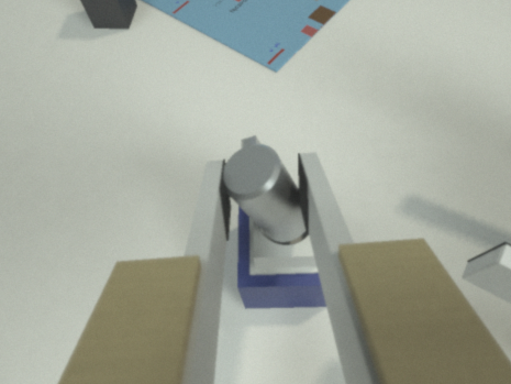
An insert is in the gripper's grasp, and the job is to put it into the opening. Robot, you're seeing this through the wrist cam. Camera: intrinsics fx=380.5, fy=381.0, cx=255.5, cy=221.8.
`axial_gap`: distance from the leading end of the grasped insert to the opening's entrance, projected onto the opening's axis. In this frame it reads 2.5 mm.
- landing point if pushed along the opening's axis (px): (287, 222)
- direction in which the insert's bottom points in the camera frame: [0.37, 0.39, 0.84]
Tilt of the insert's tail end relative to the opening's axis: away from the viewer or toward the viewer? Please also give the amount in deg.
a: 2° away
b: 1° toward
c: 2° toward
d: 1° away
c
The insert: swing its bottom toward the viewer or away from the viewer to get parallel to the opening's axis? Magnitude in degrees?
toward, 2°
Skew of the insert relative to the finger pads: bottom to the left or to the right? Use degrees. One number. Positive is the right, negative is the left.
19
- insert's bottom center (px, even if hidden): (287, 219)
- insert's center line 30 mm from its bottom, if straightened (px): (288, 171)
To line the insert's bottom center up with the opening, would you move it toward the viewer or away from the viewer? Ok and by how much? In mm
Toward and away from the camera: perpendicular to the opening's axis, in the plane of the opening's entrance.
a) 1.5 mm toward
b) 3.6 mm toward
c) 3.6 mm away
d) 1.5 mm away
d
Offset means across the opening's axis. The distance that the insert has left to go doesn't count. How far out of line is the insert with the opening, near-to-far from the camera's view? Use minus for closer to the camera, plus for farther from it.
-1.5 mm
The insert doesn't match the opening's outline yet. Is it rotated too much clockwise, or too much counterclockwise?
It's rotated too much counterclockwise.
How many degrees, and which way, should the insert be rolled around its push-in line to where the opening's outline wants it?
3° clockwise.
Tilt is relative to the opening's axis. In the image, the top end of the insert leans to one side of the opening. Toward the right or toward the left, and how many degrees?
Toward the left, 18°
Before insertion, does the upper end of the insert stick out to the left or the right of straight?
left
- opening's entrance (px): (285, 218)
